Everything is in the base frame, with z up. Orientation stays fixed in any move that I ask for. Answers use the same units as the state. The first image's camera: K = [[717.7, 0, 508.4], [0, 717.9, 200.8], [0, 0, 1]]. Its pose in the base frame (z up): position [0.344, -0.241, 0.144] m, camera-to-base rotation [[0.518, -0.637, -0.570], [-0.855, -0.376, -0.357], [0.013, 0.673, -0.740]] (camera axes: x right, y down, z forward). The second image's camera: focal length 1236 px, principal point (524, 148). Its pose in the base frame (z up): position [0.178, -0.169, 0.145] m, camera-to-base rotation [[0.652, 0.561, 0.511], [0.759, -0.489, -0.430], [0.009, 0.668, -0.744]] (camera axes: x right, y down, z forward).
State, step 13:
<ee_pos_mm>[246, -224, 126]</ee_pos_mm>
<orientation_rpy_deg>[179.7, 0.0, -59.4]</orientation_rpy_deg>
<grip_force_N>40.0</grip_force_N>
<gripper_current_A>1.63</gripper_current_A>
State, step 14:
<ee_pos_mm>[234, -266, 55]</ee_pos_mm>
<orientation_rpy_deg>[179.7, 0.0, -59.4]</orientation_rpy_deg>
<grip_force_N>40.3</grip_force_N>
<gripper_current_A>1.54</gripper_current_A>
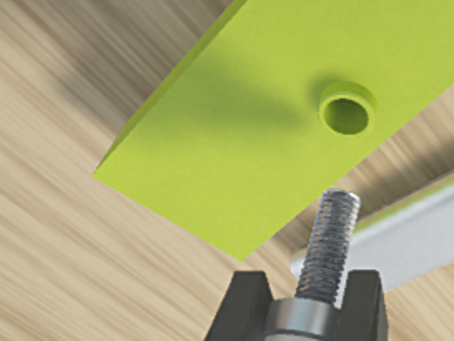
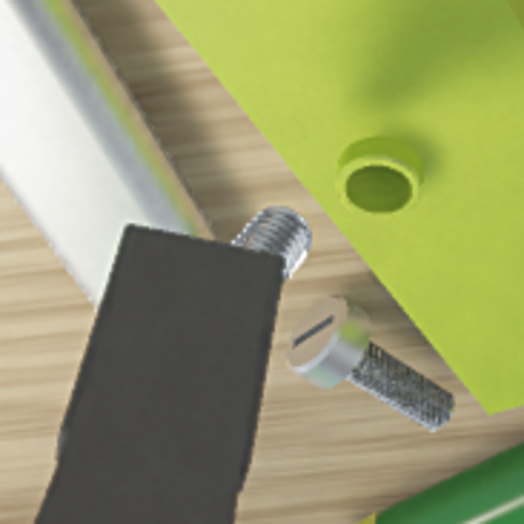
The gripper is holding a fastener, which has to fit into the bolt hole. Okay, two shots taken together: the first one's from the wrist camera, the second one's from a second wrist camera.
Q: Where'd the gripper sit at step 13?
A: [246, -224, 126]

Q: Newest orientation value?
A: [179.7, 0.0, -59.4]

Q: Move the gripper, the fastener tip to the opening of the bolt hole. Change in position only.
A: [10, 5, -12]
